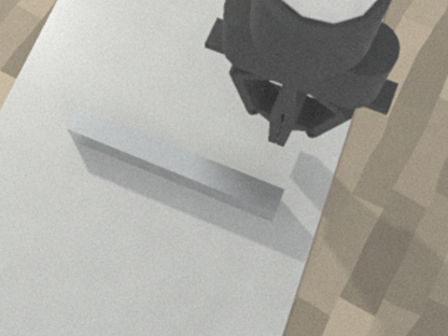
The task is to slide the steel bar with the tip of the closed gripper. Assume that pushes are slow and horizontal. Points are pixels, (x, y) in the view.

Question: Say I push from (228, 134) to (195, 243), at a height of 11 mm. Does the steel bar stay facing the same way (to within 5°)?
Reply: No.
